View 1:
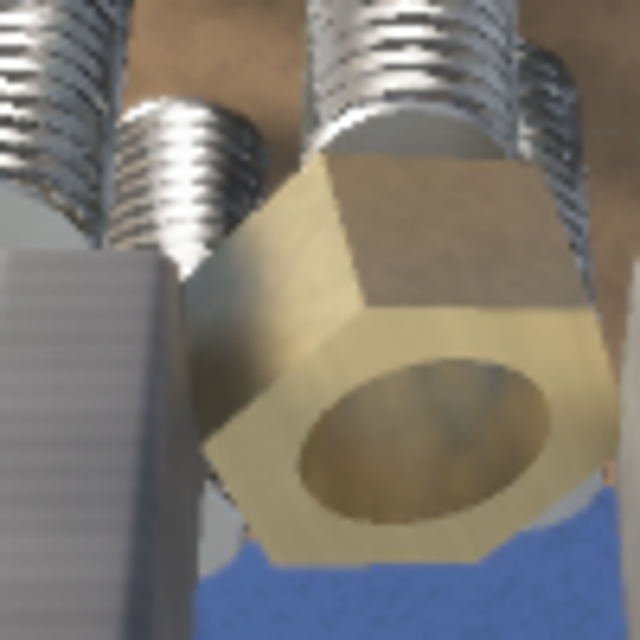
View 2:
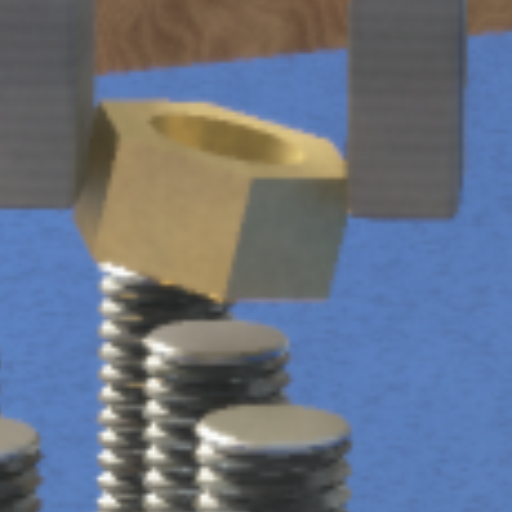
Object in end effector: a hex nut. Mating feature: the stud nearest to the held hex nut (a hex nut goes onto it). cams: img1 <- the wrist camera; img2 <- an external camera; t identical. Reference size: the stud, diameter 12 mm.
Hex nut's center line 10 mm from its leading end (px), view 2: (226, 141)
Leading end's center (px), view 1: (382, 291)
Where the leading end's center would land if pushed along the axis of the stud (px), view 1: (382, 202)
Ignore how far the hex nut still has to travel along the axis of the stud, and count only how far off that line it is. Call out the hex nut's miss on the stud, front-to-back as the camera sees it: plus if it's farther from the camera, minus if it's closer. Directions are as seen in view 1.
+1.2 mm
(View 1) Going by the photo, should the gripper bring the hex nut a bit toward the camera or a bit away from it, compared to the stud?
A bit toward the camera, 1.2 mm.
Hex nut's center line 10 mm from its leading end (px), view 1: (425, 442)
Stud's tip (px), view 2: (218, 336)
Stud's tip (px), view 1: (411, 186)
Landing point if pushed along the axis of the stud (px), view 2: (197, 339)
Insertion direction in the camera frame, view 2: [-0.02, 0.97, 0.22]
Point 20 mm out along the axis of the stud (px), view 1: (413, 490)
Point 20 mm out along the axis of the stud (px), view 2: (220, 90)
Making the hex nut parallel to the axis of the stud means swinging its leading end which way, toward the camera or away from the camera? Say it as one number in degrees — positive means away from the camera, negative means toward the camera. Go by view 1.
0
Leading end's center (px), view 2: (198, 261)
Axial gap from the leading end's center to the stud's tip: 6.4 mm
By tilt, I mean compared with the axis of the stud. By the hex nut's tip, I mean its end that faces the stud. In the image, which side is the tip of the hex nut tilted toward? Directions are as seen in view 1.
Left
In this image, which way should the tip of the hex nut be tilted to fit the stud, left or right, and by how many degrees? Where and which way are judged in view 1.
Right, 12 degrees
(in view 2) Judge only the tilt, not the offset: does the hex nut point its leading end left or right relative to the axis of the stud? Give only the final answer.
Left
